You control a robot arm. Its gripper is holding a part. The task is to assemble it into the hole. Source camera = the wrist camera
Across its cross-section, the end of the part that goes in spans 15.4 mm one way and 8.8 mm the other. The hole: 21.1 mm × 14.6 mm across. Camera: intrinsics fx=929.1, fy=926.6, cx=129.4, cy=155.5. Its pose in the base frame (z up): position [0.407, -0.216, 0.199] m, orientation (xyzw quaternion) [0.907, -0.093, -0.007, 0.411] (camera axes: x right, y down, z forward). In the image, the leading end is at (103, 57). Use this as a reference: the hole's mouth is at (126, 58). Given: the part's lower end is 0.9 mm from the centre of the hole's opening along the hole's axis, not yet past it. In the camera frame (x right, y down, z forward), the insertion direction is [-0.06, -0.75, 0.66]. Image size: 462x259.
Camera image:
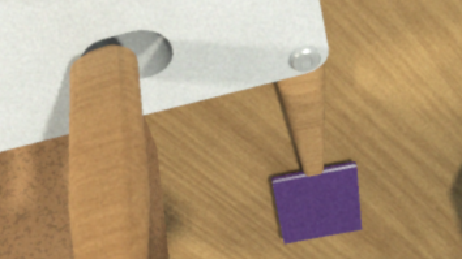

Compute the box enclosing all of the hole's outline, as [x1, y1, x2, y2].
[80, 29, 172, 85]

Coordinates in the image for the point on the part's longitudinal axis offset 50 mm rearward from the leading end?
(109, 210)

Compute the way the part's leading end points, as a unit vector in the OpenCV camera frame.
[-0.04, -0.64, 0.77]

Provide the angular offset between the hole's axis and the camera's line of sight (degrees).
42.6 degrees

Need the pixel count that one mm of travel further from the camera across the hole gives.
3.3

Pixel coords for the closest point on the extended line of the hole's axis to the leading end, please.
(126, 61)

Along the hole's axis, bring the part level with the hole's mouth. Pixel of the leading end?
(103, 55)

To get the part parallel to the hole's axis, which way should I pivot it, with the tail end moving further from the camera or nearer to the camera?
further

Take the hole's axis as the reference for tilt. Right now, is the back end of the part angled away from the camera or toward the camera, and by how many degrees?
Toward the camera, 9.0 degrees

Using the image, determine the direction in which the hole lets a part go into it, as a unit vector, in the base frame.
[0.00, 0.00, -1.00]

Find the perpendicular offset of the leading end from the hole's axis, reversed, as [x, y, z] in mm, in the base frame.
[4.8, -2.1, 0.0]

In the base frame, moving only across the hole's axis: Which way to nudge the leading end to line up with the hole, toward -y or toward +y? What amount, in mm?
-y, 2.1 mm

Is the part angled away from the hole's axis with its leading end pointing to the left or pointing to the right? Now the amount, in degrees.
right, 0.7 degrees

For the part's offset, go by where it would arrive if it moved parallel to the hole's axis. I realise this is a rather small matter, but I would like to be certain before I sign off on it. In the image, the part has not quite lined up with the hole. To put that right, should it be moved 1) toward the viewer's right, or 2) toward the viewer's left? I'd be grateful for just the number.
1

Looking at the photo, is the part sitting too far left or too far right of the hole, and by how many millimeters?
Too far left, 5.1 mm

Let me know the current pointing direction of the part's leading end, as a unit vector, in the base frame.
[-0.01, -0.16, -0.99]

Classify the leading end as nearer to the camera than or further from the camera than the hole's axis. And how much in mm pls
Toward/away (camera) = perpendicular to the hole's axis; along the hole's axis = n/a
nearer, 1.5 mm

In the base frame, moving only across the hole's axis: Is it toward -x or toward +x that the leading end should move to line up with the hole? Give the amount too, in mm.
+x, 4.8 mm
